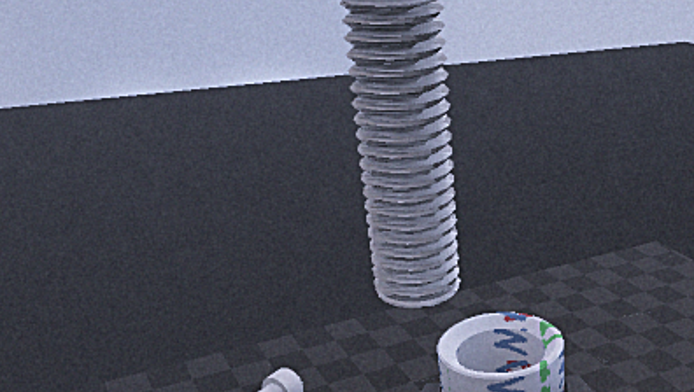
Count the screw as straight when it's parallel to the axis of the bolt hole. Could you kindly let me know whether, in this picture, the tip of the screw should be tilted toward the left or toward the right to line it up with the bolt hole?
The tip should be tilted toward the right.
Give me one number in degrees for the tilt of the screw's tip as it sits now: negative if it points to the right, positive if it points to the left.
+1.5°
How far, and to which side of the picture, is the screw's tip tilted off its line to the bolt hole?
1.5° to the left
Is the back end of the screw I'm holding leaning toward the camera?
Yes.
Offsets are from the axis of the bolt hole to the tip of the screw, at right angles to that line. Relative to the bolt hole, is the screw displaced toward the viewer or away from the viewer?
Away from the viewer
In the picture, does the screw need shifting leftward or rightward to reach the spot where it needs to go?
It needs shifting rightward.
